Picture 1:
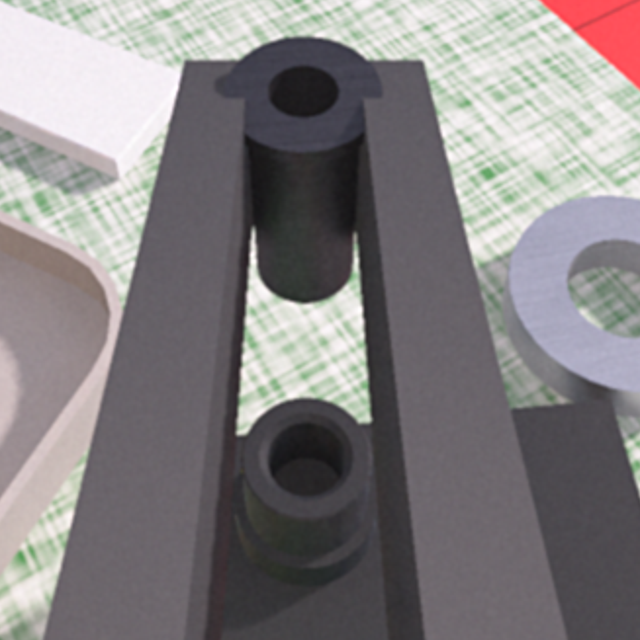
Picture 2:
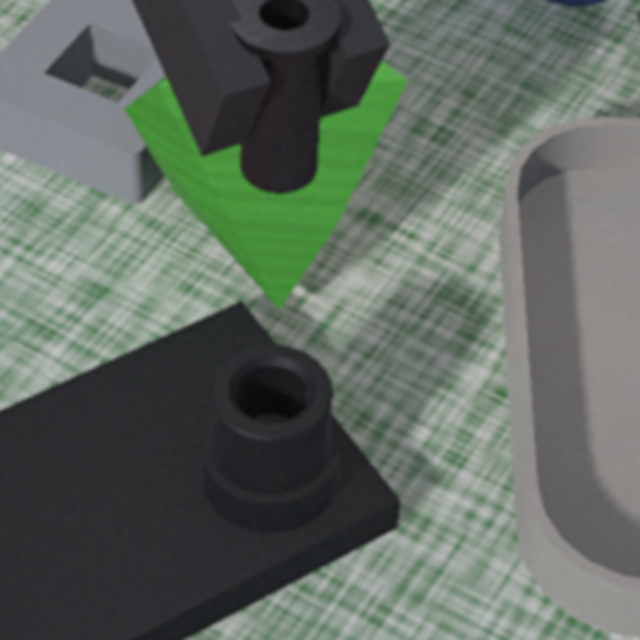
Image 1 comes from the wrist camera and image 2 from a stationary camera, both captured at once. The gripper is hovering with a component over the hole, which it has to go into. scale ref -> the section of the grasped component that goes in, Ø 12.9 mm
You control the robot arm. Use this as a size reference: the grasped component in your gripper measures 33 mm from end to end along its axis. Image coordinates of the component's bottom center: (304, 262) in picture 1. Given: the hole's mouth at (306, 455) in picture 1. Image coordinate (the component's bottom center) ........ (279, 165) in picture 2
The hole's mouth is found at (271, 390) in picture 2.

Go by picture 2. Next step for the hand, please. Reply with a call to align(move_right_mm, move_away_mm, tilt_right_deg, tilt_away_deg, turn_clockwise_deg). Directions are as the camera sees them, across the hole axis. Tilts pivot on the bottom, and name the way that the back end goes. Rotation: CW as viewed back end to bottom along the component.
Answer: align(-0.3, 0.0, 0, 0, 0)
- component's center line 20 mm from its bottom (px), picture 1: (304, 167)
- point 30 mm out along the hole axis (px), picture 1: (306, 371)
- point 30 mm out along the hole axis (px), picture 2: (274, 282)
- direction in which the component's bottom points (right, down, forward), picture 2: [-0.07, 0.67, 0.74]
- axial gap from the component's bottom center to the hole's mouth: 59.2 mm
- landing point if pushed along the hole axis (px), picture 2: (273, 390)
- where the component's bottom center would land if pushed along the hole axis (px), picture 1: (305, 454)
